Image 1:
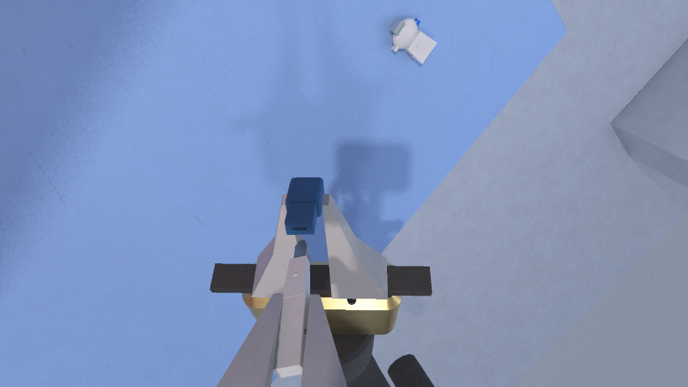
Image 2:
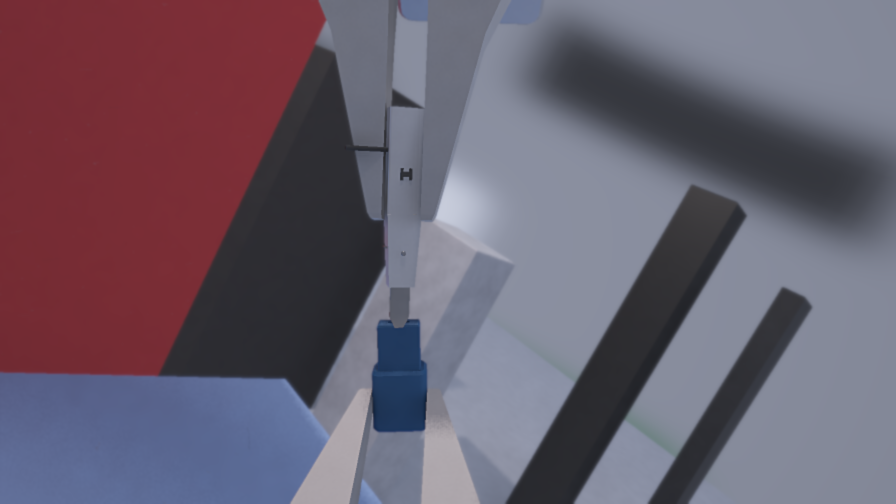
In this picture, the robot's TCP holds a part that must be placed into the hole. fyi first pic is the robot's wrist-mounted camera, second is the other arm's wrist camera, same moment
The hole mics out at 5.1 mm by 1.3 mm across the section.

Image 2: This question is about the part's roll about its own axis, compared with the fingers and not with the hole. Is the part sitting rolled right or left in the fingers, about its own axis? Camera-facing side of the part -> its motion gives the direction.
Right
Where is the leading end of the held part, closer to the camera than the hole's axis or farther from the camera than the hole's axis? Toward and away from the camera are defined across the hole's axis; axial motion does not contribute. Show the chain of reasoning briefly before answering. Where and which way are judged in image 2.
Image 2: leading end at (398, 327), hole at (398, 322)
Image 1: leading end at (301, 240), hole at (299, 228)
Let g be the gap along the axis, d the offset away from image 2's camera, and s the offset to the right in image 2
s ≈ 0.0 mm
In image 2 it looks -1.2 mm out along the axis: 0.97 g + 0.26 d = -1.2
In image 1 it looks 3.9 mm out along the axis: 0.68 g - 0.69 d - 0.23 s = 3.9
Solving: g = 0.2 mm, d = -5.4 mm
Answer: Closer
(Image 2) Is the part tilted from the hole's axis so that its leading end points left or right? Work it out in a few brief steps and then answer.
Leading end at (398, 327)
30 mm back along its center line: (403, 196)
If it were straight, that would be at (395, 196)
The difference has a component of 7.7 px right
At about 4.52 px/mm, that's 7.7 / 4.52 = 1.7 mm
Its tail end leans asin(1.7 / 30) = 3° that way, so its leading end points left
Answer: Left
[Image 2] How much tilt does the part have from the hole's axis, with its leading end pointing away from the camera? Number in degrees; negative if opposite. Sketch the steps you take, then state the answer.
If it were straight, the part would be seen about 74° from end-on
It's seen about 73° from end-on
Its tail end leans 74 - 73 = 1° closer to the camera, so its leading end points farther from the camera
Answer: 1
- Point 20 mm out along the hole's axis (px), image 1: (290, 271)
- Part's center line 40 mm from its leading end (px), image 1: (292, 340)
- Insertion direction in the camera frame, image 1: [0.05, -0.59, 0.81]
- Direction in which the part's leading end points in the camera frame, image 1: [-0.01, -0.60, 0.80]
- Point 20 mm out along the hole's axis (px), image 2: (396, 238)
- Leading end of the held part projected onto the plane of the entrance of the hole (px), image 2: (398, 328)
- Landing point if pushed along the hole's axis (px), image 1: (301, 240)
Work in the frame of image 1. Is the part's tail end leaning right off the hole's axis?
Yes
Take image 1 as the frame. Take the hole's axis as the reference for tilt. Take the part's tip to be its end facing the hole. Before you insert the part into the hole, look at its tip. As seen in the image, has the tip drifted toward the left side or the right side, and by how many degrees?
The left side, 3 degrees
